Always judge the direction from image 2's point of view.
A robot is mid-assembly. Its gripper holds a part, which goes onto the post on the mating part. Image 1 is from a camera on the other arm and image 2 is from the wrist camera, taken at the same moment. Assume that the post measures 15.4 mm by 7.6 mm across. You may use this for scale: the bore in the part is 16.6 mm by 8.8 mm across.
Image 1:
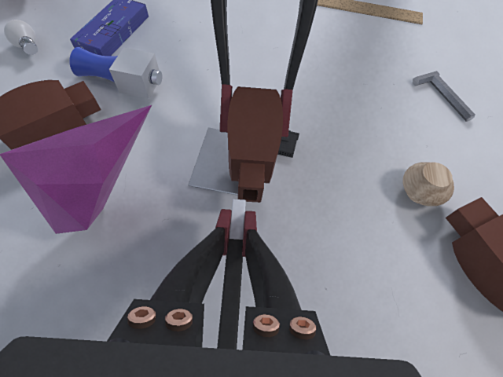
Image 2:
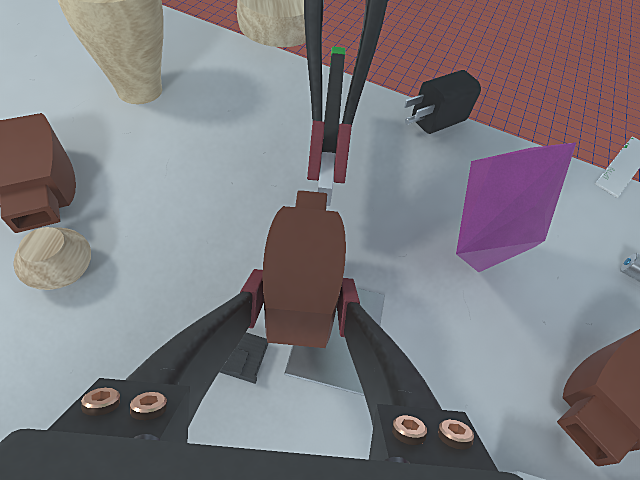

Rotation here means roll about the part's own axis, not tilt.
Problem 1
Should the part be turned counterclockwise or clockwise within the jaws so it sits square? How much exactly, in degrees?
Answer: 0.0 degrees
